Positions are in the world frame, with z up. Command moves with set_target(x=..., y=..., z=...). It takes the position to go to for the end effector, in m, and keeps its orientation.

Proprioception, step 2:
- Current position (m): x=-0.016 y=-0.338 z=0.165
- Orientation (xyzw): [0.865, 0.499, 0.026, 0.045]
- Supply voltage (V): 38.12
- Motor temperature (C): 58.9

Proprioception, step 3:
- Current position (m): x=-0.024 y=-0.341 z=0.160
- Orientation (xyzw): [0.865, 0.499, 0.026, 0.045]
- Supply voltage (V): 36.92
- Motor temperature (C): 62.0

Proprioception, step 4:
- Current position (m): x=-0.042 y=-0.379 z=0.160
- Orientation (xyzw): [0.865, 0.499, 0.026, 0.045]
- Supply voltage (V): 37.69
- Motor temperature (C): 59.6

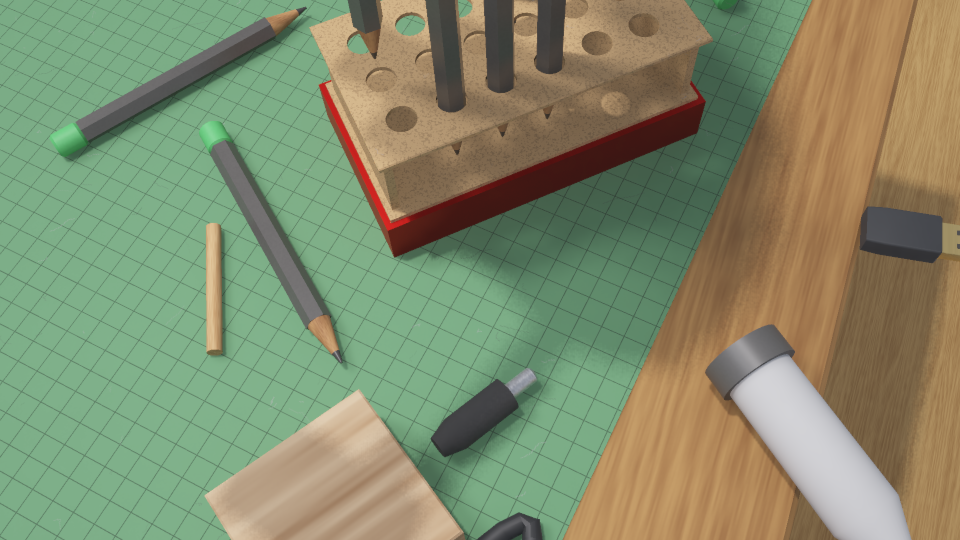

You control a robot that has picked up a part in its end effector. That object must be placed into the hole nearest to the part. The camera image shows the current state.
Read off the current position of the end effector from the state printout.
x=-0.042 y=-0.379 z=0.160

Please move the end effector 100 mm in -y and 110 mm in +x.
set_target(x=0.068, y=-0.479, z=0.160)

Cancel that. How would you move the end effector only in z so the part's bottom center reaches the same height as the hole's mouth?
set_target(x=-0.042, y=-0.379, z=0.149)
